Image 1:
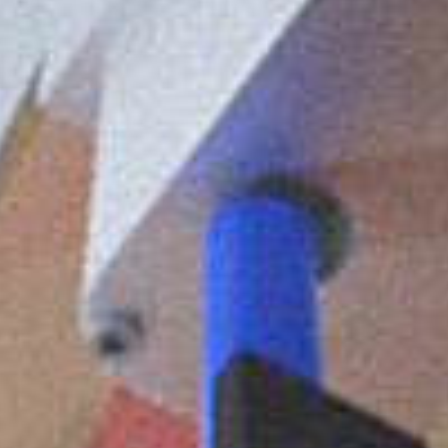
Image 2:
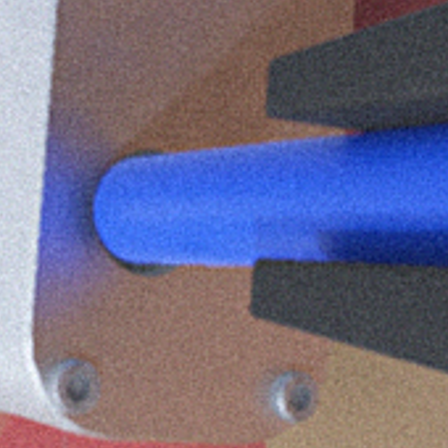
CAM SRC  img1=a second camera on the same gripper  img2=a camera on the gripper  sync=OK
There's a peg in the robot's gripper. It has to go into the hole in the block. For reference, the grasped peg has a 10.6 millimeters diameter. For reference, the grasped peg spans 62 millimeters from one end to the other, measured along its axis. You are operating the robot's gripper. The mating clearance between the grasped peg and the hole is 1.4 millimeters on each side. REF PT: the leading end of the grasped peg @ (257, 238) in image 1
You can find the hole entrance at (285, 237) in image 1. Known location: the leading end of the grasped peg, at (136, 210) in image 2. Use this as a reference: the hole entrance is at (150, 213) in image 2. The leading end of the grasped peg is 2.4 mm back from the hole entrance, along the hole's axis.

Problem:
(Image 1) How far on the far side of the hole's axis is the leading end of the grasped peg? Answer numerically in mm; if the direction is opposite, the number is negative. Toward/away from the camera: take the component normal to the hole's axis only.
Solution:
-1.7
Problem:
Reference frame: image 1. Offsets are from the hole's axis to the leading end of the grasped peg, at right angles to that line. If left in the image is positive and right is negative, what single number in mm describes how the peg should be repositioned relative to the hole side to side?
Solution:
-2.6 mm
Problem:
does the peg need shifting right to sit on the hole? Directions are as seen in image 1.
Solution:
yes
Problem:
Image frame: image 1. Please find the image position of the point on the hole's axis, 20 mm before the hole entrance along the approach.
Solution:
(290, 377)
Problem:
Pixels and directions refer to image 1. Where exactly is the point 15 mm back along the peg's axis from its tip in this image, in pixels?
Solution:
(261, 342)
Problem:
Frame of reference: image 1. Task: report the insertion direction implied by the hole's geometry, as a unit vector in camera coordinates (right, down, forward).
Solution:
[-0.01, -0.39, 0.92]
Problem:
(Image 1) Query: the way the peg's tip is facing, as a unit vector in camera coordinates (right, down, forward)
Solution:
[-0.03, -0.39, 0.92]
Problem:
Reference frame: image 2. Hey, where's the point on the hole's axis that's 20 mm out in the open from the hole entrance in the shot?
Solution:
(271, 210)
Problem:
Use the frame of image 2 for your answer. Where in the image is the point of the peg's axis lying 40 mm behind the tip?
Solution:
(435, 197)
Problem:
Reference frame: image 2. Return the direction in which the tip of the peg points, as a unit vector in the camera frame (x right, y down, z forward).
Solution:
[-0.40, 0.02, 0.92]
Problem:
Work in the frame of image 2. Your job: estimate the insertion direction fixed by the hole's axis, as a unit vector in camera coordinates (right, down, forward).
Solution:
[-0.39, 0.01, 0.92]
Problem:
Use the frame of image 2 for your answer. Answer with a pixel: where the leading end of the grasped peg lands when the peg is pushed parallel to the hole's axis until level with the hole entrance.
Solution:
(124, 210)
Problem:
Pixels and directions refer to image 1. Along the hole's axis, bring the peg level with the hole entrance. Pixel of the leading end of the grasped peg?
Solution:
(257, 223)
